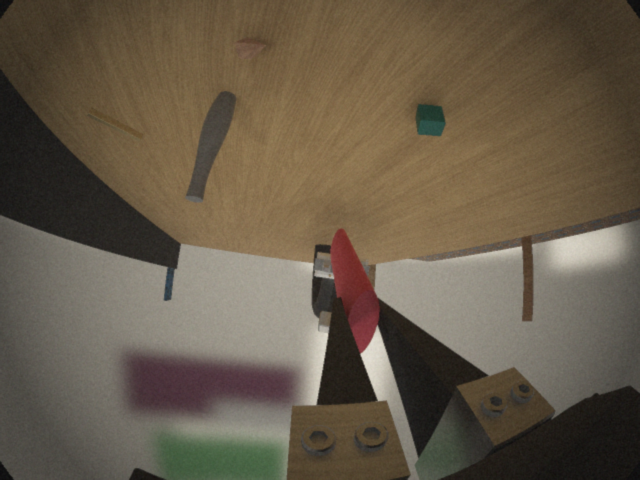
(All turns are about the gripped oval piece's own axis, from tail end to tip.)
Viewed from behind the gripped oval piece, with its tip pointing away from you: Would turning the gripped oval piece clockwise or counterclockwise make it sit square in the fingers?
Counterclockwise

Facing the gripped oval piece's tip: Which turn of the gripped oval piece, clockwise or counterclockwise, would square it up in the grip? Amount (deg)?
Clockwise, 6.4°
